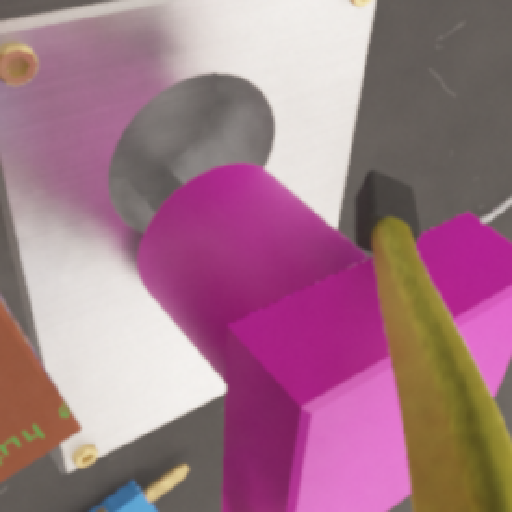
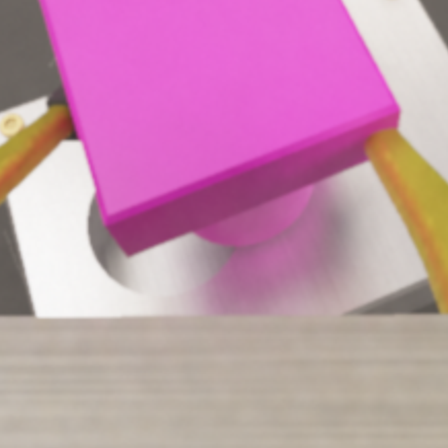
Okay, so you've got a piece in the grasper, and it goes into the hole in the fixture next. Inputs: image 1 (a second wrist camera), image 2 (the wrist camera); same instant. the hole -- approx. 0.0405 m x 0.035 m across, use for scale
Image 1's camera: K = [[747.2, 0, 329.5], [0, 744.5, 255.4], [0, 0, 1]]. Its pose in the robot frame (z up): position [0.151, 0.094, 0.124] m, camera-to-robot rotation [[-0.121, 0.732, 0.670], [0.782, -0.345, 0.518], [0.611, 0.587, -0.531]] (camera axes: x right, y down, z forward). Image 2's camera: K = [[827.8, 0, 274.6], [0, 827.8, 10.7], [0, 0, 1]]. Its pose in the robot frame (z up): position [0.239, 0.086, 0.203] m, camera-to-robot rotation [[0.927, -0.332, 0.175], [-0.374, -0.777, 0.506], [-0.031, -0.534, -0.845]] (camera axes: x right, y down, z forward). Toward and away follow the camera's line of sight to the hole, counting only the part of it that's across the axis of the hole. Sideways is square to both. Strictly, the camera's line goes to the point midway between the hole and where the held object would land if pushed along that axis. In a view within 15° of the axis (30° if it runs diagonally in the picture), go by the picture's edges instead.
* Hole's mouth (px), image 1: [197, 159]
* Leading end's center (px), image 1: [212, 234]
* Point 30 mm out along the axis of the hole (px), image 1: [292, 254]
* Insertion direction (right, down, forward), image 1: [-0.61, -0.59, 0.53]
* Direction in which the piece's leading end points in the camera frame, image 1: [-0.63, -0.56, 0.54]
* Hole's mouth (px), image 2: [165, 214]
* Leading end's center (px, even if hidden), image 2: [239, 171]
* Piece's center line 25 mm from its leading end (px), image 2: [227, 123]
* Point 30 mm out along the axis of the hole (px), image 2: [142, 163]
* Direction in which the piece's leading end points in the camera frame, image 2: [0.06, 0.54, 0.84]
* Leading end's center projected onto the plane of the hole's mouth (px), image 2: [239, 173]
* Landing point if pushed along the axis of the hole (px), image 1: [208, 230]
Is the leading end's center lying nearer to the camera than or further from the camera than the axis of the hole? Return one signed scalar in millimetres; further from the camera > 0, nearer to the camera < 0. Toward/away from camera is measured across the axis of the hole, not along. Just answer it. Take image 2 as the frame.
+3.6
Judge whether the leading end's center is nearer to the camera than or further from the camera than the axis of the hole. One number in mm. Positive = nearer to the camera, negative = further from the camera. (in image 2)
-3.6
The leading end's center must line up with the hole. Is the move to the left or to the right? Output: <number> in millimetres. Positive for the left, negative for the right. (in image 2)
+18.2
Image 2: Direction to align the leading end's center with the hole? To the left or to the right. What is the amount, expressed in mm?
18.2 mm left
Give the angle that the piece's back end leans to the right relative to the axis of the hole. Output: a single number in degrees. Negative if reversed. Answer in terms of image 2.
-1
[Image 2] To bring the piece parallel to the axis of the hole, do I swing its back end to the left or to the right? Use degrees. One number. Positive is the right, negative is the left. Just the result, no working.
+1
